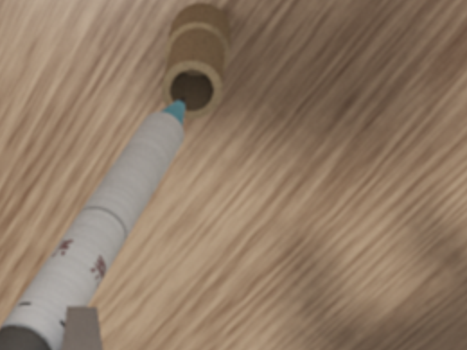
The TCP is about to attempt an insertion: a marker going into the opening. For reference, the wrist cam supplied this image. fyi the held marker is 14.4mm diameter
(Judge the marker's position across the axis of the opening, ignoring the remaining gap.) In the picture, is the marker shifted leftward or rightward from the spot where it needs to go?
It's shifted leftward.
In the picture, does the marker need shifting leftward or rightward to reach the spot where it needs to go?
It needs shifting rightward.
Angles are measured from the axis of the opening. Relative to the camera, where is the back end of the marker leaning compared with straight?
Away from the camera
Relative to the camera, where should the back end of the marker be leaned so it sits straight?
Toward the camera
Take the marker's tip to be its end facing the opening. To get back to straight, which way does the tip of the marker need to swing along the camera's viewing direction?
Away from the camera
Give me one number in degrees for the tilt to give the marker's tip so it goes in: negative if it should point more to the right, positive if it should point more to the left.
+12°
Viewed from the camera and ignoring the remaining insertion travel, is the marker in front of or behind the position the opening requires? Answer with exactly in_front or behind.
behind
